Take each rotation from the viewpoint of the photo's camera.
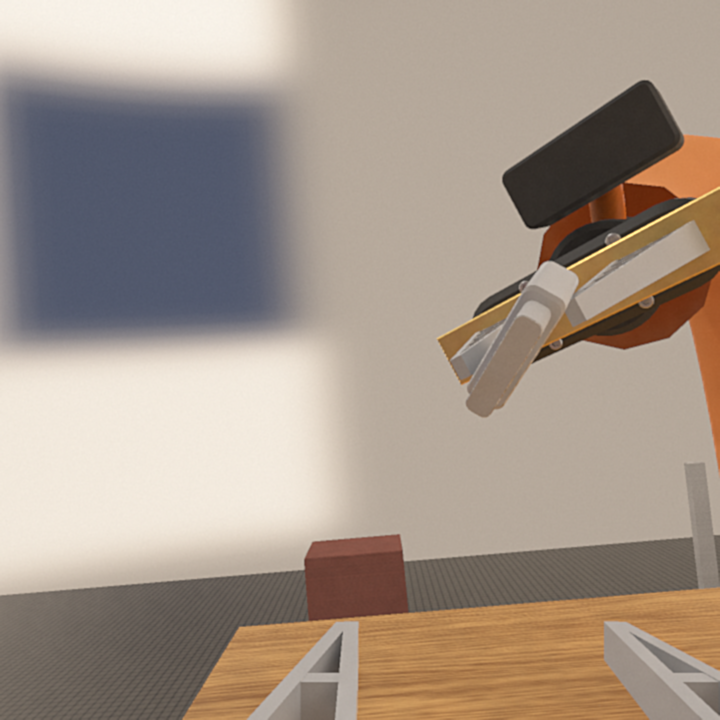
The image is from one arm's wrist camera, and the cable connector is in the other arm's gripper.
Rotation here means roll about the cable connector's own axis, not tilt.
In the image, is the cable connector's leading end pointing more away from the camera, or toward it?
toward
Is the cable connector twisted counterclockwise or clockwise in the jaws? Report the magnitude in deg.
counterclockwise, 31°
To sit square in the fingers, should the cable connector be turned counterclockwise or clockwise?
clockwise
